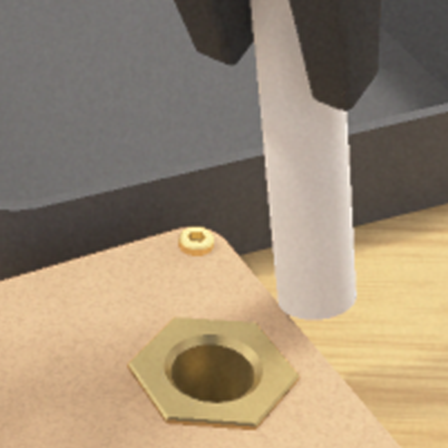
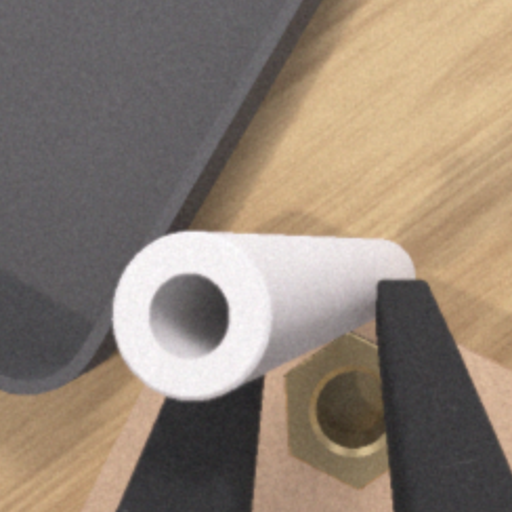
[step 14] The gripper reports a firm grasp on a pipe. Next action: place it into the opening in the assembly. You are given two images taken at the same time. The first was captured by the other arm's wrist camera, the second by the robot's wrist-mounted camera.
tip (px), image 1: (316, 297)
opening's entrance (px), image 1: (213, 367)
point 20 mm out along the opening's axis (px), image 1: (222, 277)
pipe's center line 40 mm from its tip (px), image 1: (301, 90)
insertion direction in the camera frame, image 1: [0.04, 0.74, 0.67]
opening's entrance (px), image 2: (353, 411)
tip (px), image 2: (378, 275)
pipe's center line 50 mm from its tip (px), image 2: (322, 287)
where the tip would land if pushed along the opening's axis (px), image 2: (378, 275)
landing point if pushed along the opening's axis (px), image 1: (315, 303)
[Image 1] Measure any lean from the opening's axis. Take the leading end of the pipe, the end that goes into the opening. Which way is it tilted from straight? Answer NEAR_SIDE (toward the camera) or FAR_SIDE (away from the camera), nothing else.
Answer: NEAR_SIDE
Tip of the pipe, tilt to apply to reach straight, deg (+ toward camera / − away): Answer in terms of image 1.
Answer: -6°
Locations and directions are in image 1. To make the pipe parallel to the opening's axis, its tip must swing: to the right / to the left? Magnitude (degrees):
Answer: left, 10°
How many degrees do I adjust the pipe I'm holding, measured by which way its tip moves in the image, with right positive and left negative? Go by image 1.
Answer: -10°
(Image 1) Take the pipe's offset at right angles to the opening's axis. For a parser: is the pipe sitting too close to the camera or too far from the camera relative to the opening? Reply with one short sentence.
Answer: It is too far from the camera.
